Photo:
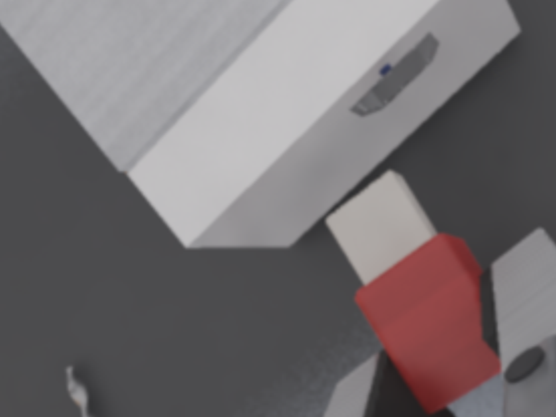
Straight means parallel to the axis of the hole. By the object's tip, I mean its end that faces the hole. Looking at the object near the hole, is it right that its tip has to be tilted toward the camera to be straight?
Yes
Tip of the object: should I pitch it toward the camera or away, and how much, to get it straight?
Toward, 5.5°
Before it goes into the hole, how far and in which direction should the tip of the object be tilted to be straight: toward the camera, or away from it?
5.5° toward the camera
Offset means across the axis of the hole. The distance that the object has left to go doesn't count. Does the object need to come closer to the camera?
Yes.
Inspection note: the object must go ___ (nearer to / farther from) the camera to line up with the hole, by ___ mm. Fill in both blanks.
Nearer to, 4 mm
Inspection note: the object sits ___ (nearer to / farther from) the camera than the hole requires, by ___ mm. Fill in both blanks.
Farther from, 4 mm
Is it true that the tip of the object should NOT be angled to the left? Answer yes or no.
no
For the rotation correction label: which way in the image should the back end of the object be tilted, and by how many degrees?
Right, 6.5°
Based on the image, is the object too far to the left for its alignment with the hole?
Yes
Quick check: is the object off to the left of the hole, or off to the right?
It's off to the left.
